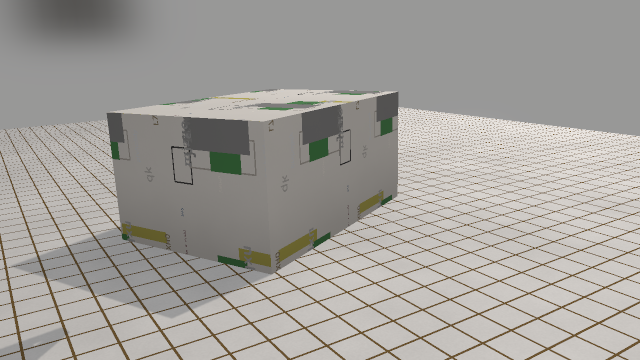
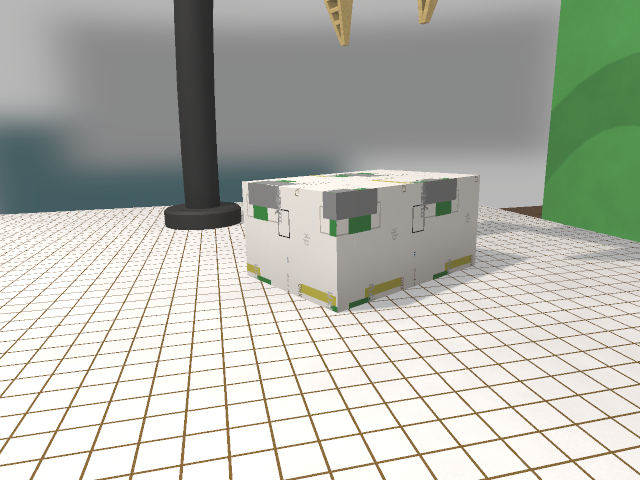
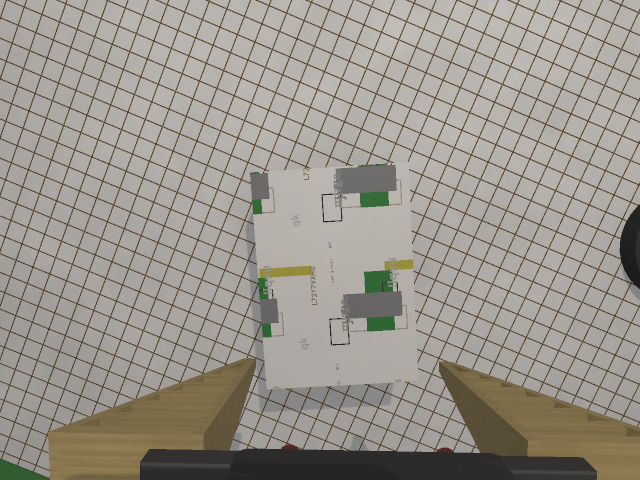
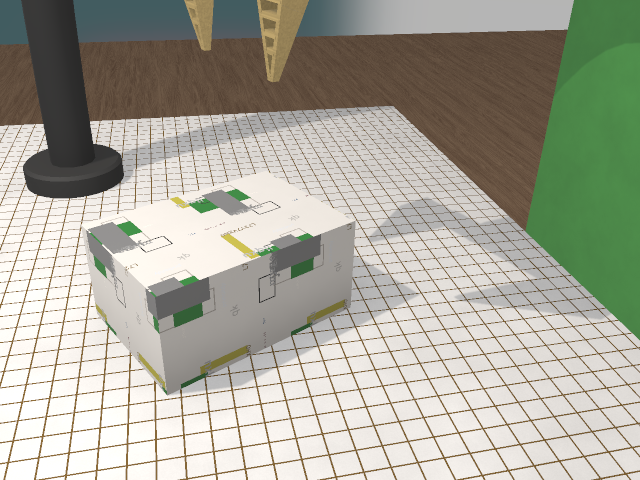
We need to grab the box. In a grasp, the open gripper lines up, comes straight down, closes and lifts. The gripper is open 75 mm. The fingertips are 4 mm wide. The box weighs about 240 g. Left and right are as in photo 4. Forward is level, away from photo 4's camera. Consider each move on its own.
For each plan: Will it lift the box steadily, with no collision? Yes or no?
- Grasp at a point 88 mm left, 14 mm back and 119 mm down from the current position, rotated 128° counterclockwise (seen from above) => No
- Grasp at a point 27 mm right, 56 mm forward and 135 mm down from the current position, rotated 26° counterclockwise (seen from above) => No
